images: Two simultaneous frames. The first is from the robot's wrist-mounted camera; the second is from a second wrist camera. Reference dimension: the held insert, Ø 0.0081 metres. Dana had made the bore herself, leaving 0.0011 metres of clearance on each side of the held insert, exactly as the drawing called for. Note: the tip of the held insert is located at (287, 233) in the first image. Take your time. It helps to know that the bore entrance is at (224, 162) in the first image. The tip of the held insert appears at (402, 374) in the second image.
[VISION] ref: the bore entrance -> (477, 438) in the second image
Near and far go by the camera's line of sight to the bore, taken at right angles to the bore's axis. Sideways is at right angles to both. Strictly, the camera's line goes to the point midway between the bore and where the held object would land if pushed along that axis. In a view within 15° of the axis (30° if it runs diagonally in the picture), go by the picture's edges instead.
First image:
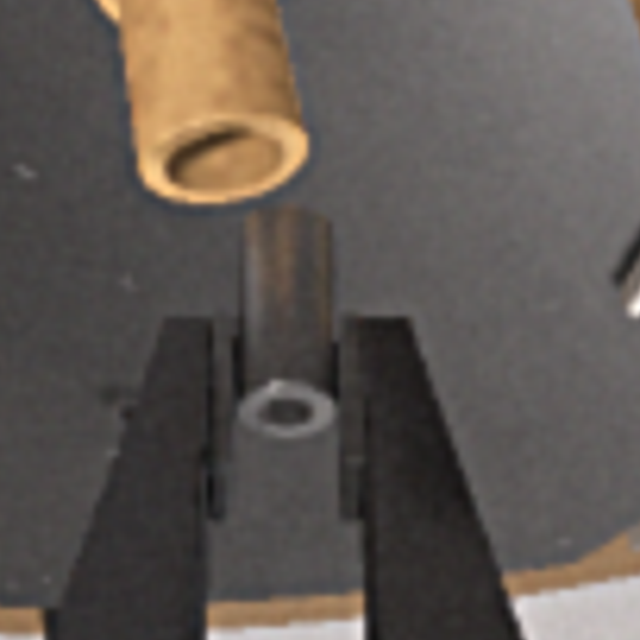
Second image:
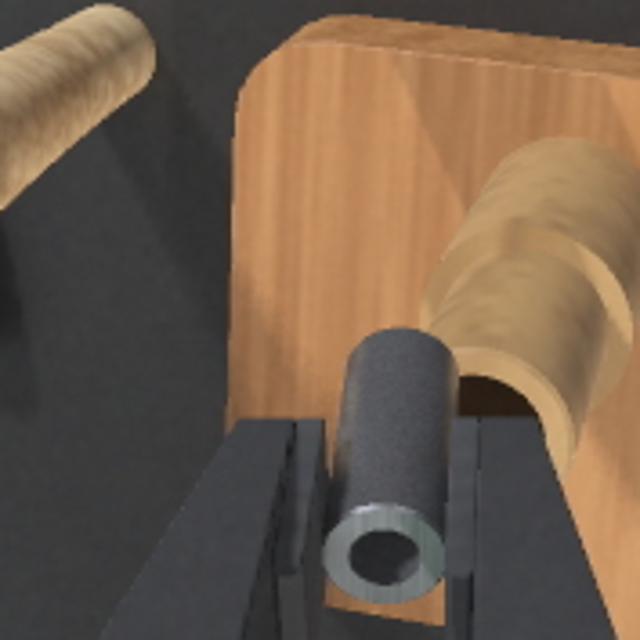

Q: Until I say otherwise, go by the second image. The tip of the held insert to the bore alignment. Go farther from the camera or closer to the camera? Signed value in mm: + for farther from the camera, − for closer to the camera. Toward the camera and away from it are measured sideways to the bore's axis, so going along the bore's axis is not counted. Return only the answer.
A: 4.3
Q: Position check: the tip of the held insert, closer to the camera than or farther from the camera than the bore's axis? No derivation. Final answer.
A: closer
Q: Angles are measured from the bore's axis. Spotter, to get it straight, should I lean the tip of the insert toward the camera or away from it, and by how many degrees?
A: Away from the camera, 6°
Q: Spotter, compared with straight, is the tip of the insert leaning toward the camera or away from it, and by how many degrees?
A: Toward the camera, 6°
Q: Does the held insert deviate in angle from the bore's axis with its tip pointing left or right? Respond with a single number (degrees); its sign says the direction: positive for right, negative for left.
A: -14
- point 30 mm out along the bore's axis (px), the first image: (286, 490)
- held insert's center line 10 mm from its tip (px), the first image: (287, 324)
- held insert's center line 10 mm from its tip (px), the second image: (393, 464)
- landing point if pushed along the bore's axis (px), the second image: (415, 349)
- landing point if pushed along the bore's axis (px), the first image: (278, 193)
